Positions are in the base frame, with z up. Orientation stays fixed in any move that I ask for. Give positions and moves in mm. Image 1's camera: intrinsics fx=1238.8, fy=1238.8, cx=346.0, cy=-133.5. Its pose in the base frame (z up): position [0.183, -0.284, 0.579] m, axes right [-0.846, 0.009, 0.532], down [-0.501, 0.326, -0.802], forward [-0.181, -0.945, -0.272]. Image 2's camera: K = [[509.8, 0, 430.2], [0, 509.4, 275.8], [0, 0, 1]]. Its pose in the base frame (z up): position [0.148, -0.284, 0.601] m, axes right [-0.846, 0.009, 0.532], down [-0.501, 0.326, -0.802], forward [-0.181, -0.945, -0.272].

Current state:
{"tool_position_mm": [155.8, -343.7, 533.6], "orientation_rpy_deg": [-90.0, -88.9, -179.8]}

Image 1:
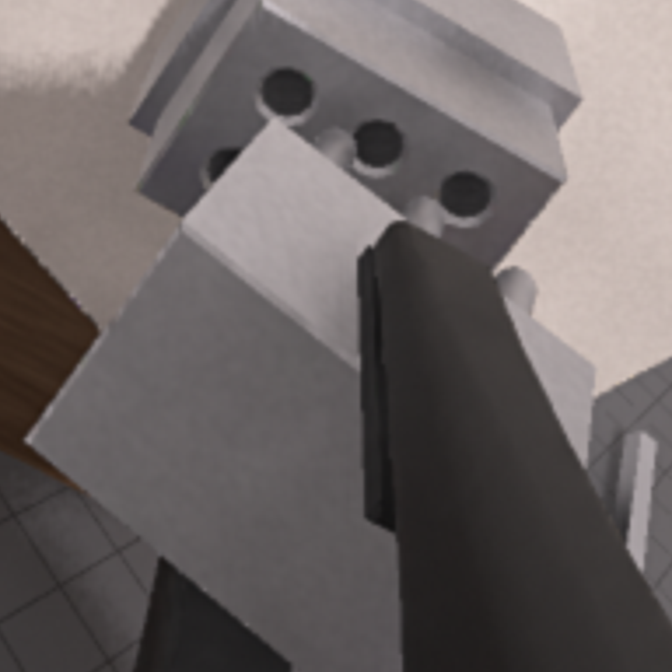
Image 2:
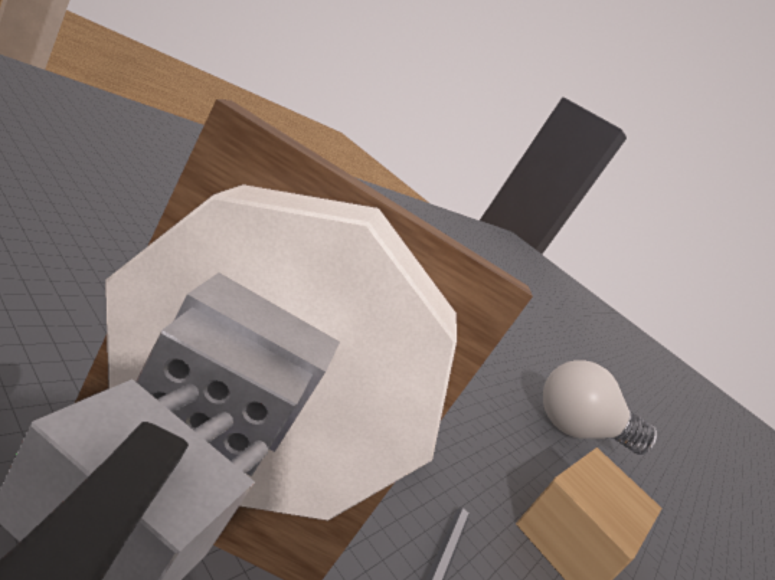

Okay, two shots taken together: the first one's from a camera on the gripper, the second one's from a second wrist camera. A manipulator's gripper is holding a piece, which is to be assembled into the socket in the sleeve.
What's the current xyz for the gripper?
[155.8, -343.7, 533.6]
